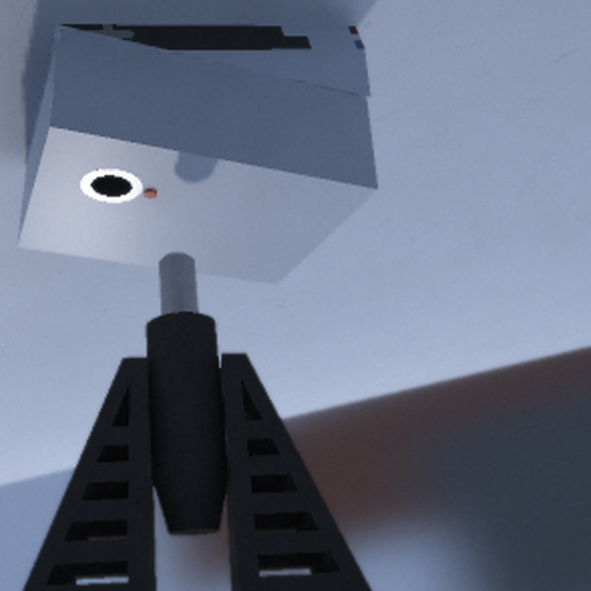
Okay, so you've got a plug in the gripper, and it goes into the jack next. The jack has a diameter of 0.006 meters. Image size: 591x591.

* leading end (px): (176, 257)
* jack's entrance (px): (111, 186)
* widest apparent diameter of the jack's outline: 42 px
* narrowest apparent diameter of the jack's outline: 22 px
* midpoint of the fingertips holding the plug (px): (184, 367)
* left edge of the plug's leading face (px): (163, 258)
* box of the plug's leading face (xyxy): [163, 251, 189, 263]
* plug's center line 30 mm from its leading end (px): (189, 457)
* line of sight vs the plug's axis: 63°
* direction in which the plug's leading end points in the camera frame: [-0.06, -0.90, 0.44]
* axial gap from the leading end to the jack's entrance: 7.3 mm
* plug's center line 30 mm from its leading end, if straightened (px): (174, 458)
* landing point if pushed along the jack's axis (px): (176, 215)

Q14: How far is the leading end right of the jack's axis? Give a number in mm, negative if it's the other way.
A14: +9.9

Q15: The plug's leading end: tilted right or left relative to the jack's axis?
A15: left

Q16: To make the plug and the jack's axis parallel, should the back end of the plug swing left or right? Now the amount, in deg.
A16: left, 4°

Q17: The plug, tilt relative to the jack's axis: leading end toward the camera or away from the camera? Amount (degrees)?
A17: away, 1°

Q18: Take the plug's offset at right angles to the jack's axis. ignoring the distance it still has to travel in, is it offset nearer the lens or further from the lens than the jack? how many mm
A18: further from the lens, 8.0 mm

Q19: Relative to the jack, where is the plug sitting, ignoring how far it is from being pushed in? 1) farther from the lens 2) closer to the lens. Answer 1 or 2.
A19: 1
